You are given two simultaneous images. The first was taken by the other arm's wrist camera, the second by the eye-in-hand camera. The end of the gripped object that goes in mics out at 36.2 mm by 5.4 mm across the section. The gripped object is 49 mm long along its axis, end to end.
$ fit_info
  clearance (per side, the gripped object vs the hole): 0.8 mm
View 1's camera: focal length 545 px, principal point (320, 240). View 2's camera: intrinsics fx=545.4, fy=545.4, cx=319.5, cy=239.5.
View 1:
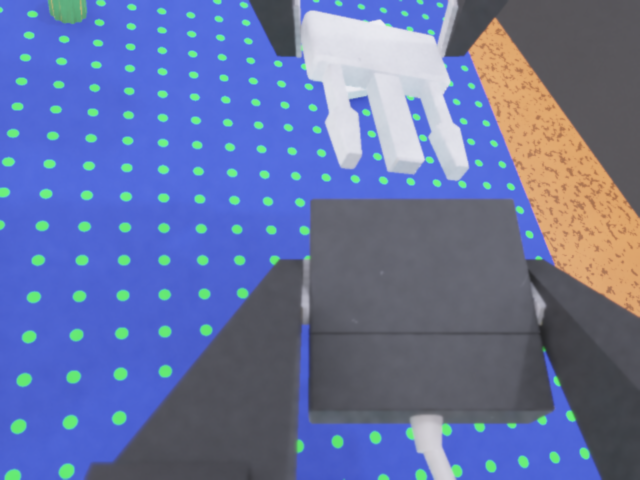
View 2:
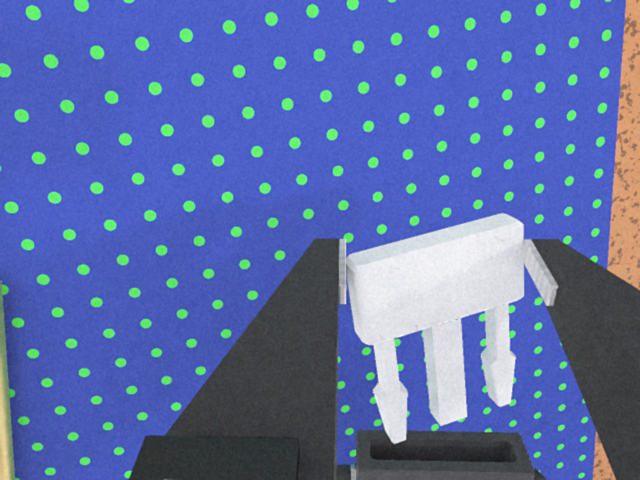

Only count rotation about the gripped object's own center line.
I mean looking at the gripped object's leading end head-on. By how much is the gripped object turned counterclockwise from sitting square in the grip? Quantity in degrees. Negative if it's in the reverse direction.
-19
